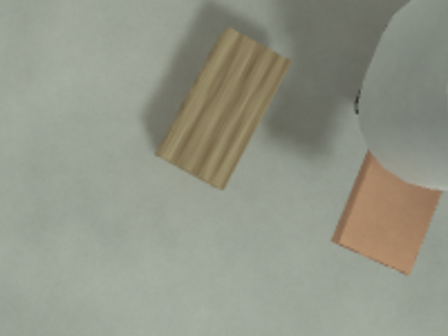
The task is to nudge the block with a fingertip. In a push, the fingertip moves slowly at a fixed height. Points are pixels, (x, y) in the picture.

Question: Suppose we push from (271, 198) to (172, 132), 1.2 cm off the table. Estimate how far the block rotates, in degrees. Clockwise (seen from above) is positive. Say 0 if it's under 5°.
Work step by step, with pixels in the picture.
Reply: In the picture, it goes mostly left.
The center of mass is at (220, 109).
The push's line passes below the center of mass.
Pushing left, below the center of mass, turns it clockwise.
Answer: 54
